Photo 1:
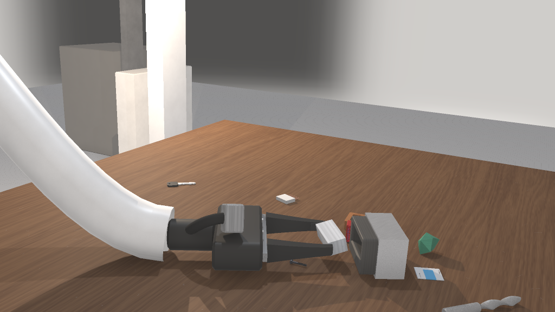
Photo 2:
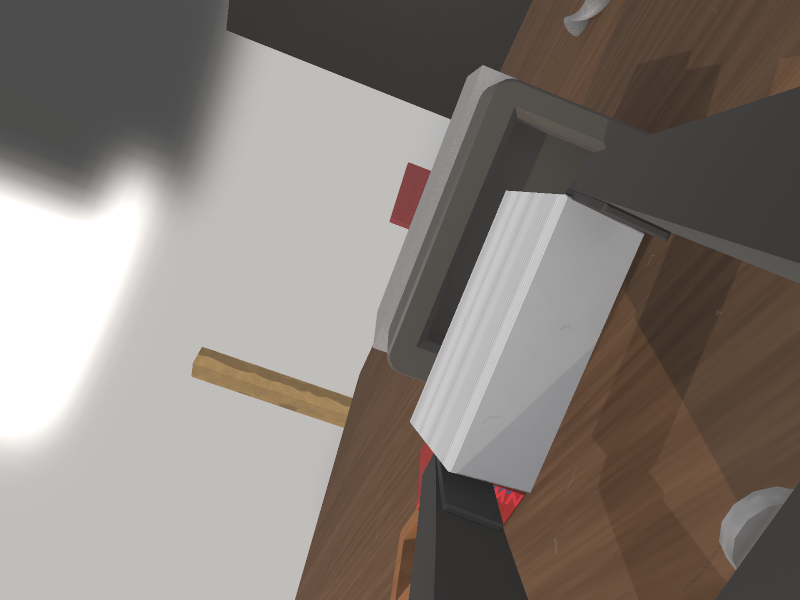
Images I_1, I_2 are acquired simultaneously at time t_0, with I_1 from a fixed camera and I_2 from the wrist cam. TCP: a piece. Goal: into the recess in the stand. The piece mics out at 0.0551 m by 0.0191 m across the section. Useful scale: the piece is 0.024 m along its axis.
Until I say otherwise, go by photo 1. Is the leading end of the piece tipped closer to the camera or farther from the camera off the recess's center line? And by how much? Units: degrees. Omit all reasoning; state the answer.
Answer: 2° farther
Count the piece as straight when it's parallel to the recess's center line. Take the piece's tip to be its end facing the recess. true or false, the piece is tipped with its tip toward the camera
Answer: false
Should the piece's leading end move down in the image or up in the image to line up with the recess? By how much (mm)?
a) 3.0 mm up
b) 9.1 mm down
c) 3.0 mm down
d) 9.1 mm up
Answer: b
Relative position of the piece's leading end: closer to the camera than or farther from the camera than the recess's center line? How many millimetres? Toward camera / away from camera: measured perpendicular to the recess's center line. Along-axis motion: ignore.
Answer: 11.0 mm farther
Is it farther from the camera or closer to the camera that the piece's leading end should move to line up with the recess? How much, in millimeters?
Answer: 11.0 mm closer
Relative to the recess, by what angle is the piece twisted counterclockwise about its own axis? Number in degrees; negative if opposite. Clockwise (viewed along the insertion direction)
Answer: -3
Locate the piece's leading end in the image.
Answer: [339, 234]
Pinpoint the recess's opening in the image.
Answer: [356, 241]
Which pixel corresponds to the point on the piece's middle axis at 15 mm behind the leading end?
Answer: [329, 237]
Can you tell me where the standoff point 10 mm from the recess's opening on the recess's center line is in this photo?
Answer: [348, 241]
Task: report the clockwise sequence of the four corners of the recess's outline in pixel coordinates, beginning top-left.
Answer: [352, 223], [361, 243], [359, 261], [351, 240]
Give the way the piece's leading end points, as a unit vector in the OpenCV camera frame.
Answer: [0.96, -0.26, 0.14]
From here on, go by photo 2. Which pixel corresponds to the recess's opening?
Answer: [515, 253]
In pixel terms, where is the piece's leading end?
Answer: [492, 321]
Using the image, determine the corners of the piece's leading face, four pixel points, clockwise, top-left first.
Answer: [505, 190], [574, 223], [480, 442], [409, 421]
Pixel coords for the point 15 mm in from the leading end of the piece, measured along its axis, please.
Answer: [524, 339]
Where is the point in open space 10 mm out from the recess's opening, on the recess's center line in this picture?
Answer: [523, 261]
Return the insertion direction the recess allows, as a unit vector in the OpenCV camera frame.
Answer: [0.00, -0.28, 0.96]
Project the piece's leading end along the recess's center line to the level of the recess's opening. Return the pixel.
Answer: [480, 297]
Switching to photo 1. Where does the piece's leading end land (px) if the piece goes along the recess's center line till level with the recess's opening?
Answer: [354, 234]
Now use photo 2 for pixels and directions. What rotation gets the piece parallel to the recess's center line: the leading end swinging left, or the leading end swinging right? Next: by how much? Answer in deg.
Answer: 17° right
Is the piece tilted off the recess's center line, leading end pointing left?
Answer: Yes
